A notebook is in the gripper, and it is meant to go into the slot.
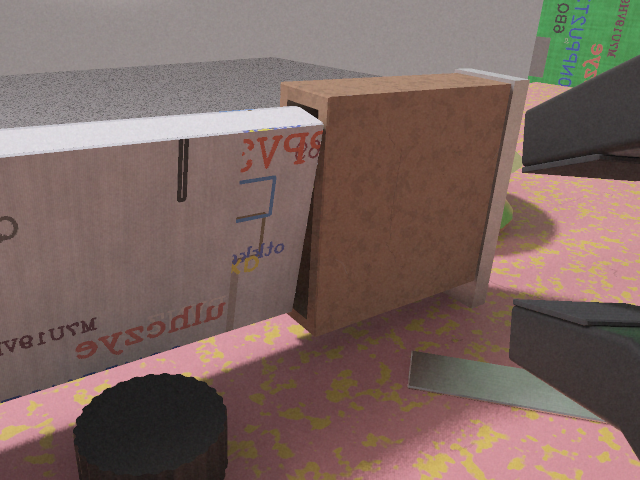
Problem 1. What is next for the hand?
Turn the notebook 10 degrees counterclockwise, as seen from its rear end. Then push it straight in.
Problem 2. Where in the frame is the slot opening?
[297, 214]
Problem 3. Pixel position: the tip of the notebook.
[295, 215]
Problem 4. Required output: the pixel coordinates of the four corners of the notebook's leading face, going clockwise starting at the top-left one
[297, 105], [325, 124], [293, 311], [271, 287]
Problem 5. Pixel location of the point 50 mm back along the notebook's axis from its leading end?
[104, 254]
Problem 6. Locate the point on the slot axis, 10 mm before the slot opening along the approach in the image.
[265, 221]
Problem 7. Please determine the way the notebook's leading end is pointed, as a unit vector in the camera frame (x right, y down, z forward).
[0.81, -0.20, 0.56]
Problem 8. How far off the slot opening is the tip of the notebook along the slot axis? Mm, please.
0.8 mm
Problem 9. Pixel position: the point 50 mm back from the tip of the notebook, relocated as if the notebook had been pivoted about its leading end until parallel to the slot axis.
[104, 255]
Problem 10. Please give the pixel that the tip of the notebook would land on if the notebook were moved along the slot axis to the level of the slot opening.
[297, 215]
